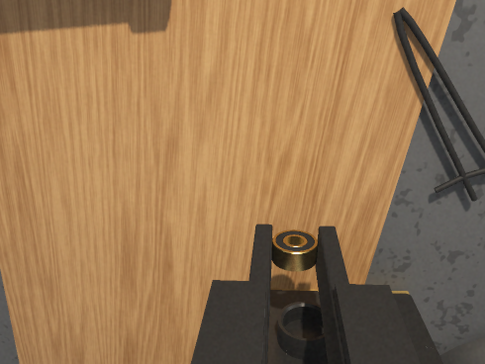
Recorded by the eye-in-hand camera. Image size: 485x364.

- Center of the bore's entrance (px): (305, 319)
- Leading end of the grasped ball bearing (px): (294, 258)
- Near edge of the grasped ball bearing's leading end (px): (292, 271)
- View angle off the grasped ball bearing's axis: 57 degrees
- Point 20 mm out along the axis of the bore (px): (308, 284)

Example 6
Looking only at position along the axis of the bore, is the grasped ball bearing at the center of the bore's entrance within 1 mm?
No
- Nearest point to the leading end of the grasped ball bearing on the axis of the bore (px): (309, 268)
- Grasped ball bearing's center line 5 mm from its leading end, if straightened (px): (294, 248)
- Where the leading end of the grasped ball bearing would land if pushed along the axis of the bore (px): (291, 308)

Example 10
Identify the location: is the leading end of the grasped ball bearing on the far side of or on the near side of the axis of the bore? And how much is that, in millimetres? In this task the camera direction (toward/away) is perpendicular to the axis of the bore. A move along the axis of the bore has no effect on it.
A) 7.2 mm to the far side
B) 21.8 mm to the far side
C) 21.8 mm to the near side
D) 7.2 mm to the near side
A

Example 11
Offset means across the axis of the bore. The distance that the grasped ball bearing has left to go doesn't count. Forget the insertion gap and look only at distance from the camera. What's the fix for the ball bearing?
Move it toward the camera.

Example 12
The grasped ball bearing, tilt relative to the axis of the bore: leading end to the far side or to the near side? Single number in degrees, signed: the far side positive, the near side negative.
0
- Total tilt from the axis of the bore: 0 degrees
